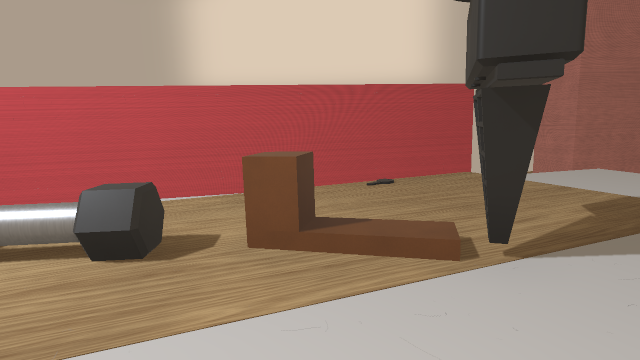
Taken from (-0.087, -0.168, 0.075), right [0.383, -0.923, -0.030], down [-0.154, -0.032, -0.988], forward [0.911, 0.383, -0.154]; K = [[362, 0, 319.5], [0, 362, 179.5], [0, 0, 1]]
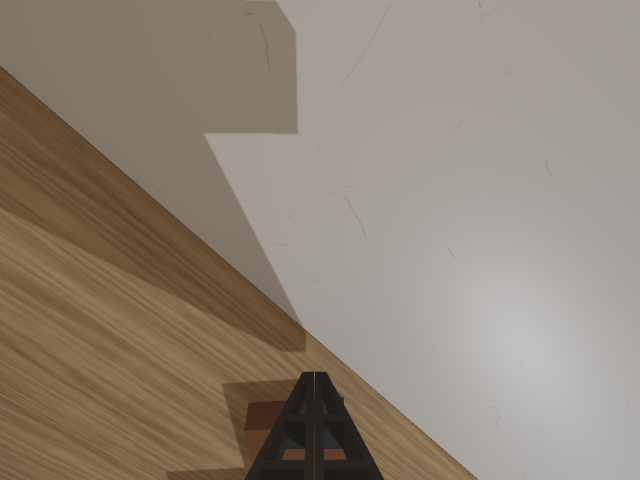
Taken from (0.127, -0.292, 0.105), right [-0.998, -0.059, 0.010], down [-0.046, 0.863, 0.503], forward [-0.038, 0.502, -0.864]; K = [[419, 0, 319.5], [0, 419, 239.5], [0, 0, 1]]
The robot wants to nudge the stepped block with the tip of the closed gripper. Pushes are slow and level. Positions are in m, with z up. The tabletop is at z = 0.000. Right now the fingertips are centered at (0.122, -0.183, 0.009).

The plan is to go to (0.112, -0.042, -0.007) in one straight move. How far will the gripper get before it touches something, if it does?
About 0.015 m
